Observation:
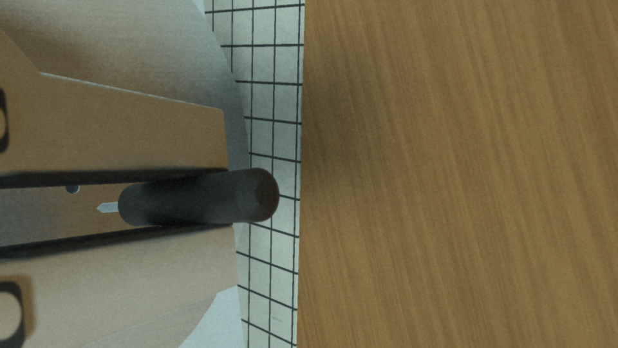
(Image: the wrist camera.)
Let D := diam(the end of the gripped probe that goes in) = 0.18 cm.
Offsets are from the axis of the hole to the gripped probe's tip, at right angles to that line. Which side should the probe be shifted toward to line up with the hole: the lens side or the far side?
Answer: the lens side
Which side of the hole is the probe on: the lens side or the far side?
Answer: the far side
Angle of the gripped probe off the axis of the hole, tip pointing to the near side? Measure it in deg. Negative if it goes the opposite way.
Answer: 0.1
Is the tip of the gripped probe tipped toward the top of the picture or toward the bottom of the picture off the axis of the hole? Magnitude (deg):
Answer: up, 1.6°
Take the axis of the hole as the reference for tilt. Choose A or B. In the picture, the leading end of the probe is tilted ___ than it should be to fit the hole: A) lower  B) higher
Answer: B
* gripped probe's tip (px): [97, 208]
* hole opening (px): [72, 186]
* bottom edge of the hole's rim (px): [73, 193]
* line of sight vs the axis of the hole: 22.1°
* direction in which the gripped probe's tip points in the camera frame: [-0.65, 0.07, 0.76]
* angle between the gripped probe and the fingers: 66.8°
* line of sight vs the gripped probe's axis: 23.8°
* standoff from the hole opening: 8.6 mm
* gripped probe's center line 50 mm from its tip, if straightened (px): [241, 186]
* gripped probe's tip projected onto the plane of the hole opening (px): [80, 211]
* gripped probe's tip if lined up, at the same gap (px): [89, 182]
